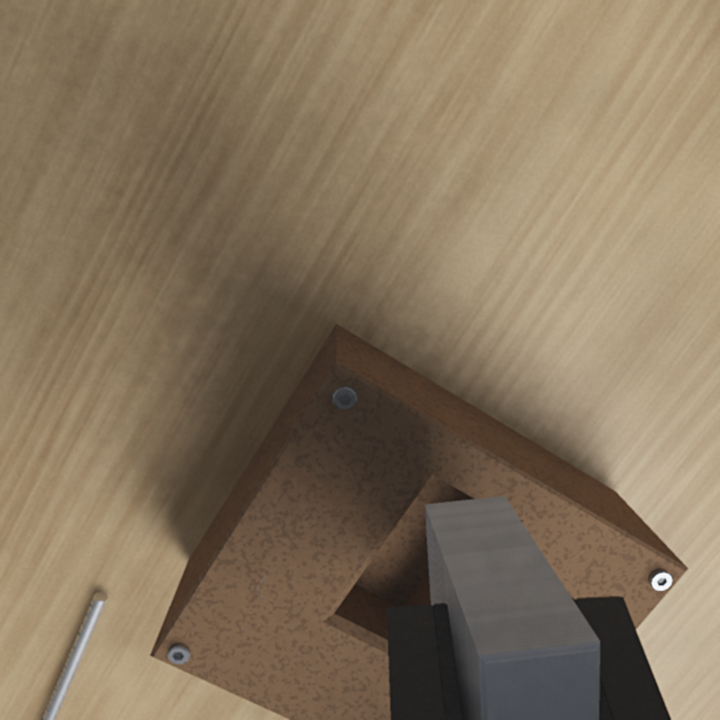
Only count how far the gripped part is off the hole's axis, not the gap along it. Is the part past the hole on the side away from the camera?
No

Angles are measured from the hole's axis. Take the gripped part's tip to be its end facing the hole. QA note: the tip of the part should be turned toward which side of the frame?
Right

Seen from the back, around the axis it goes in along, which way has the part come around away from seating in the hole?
Counterclockwise

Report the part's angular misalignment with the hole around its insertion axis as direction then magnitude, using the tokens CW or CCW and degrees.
CCW 37

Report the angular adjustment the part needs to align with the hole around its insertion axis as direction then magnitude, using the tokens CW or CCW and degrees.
CW 37

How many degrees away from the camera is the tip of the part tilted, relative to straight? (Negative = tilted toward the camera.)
2°

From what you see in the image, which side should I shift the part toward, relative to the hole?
The left

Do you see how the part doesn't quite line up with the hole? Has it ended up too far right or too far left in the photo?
It's ended up too far right.
